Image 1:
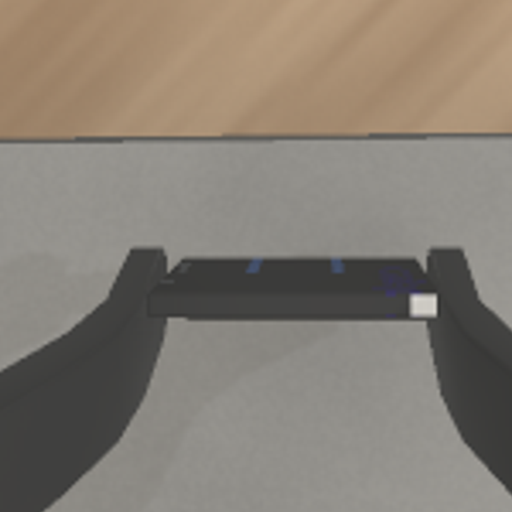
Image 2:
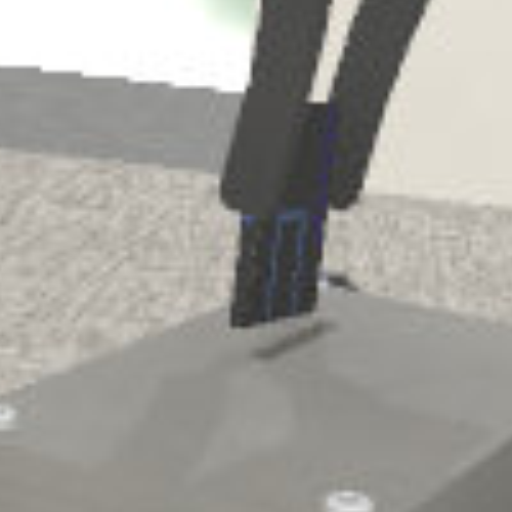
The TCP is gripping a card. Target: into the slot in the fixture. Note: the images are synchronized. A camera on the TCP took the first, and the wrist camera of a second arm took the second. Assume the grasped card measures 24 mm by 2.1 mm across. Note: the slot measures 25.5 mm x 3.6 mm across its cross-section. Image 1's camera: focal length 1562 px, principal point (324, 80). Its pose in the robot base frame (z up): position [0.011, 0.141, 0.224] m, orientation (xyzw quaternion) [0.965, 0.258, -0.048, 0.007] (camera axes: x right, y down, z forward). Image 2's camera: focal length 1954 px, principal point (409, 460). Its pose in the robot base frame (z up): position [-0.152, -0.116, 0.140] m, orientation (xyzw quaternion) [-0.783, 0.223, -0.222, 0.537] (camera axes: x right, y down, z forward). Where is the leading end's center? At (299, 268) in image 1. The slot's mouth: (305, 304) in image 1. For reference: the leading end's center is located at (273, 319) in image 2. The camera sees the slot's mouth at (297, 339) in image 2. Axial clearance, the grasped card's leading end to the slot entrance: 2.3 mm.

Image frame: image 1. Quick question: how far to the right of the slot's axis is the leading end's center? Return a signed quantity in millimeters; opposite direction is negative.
-0.3
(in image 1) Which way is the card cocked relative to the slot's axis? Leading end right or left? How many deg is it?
left, 6°
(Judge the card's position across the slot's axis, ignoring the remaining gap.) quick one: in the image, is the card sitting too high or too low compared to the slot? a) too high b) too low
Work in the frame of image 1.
a
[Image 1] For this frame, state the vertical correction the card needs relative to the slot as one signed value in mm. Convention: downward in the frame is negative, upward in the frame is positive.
-4.0 mm
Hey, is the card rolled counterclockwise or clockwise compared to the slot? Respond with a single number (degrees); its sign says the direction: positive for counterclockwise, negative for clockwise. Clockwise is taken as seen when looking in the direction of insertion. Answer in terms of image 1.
-1
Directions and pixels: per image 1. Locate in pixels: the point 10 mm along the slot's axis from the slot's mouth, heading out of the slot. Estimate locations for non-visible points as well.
(294, 317)
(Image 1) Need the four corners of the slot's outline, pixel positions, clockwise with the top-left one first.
(184, 287), (427, 286), (427, 321), (185, 321)
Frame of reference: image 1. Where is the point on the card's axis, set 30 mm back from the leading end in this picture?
(294, 302)
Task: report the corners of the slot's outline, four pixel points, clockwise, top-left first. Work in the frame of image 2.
(246, 355), (323, 320), (343, 324), (268, 360)
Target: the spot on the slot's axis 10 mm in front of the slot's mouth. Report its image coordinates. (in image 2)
(303, 274)
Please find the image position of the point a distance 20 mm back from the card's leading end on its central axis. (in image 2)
(289, 185)
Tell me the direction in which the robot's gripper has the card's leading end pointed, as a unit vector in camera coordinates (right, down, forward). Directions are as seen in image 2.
[-0.13, 0.96, 0.23]
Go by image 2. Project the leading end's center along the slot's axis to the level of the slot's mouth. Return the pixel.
(272, 334)
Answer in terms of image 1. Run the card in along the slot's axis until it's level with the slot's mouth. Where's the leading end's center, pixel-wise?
(302, 265)
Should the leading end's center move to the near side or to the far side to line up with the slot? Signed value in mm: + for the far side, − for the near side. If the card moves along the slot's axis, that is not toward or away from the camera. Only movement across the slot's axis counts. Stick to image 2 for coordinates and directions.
-1.5
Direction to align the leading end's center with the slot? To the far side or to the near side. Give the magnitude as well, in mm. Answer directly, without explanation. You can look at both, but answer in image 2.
near side, 1.5 mm
